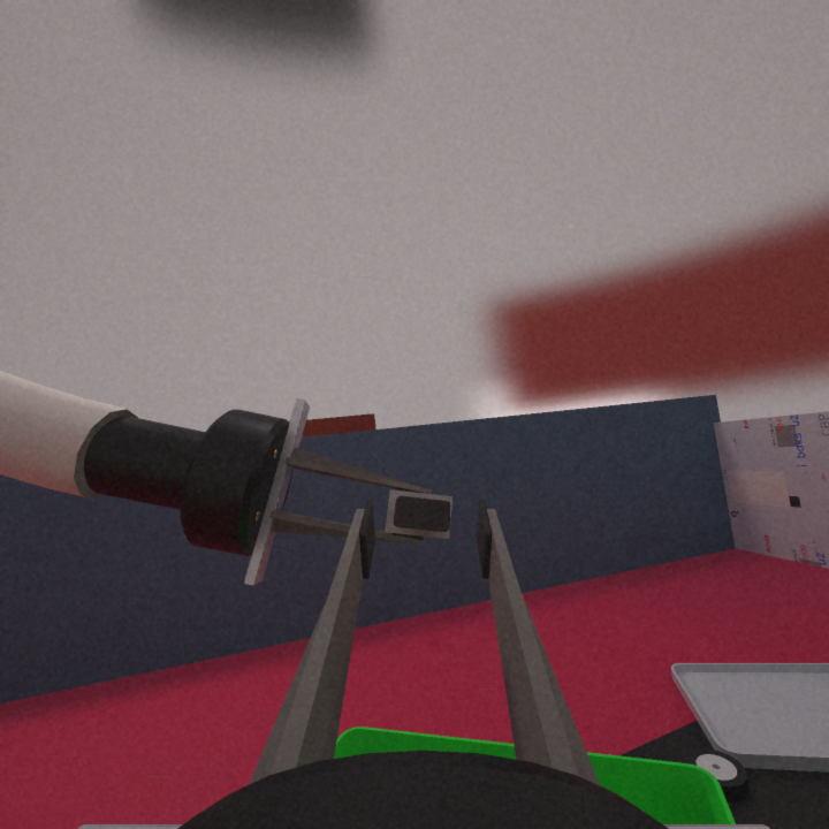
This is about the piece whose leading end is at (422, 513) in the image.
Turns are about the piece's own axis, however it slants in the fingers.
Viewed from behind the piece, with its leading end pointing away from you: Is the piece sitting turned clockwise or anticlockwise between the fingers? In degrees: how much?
Clockwise, 5 deg
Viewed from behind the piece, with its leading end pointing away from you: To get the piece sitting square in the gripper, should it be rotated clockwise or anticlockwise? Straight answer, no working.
Anticlockwise
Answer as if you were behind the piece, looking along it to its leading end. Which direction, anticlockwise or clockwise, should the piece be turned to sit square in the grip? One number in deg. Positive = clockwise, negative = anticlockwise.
-5
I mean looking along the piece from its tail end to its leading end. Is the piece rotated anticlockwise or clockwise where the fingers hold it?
Clockwise
